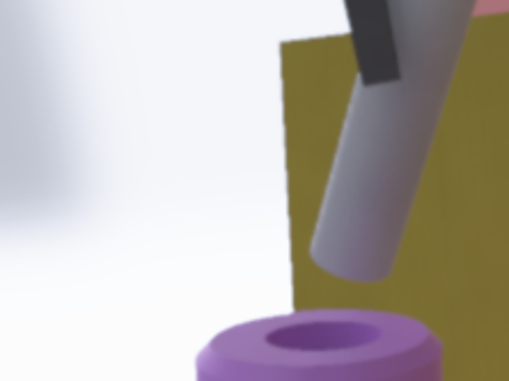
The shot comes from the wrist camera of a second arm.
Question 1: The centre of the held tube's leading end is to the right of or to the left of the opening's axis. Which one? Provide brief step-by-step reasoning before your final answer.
Leading end at (351, 259), opening at (324, 334)
Gap along the axis ≈ 5.2 mm
Pushed straight in, it lands at (352, 284)
Its miss has a component of 28.0 px right
Scale that way ≈ 5.66 px/mm
Offset = 28.0 / 5.66 = 4.9 mm
Answer: Right

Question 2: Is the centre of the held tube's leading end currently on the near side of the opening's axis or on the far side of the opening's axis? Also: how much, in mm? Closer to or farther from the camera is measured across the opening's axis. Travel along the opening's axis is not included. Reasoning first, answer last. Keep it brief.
Leading end at (351, 259), opening at (324, 334)
Gap along the axis ≈ 5.2 mm
Pushed straight in, it lands at (352, 284)
Its miss has a component of 48.5 px to the far side
Scale that way ≈ 1.25 px/mm
Offset = 48.5 / 1.25 = 38.8 mm
Answer: 38.8 mm to the far side

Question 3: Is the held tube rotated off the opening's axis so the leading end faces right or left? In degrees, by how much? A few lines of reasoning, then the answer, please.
Leading end at (351, 259)
50 mm back along its center line: (421, 21)
If it were straight, that would be at (347, 4)
The difference has a component of 69.6 px right
At about 5.4 px/mm, that's 69.6 / 5.4 = 12.9 mm
Its back end leans asin(12.9 / 50) = 15° that way, so its leading end points left
Answer: 15 deg left

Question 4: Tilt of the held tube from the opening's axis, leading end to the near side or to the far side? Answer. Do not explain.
Far side
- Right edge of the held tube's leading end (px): (391, 267)
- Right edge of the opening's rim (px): (382, 332)
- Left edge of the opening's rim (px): (265, 337)
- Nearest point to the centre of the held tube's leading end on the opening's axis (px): (323, 302)
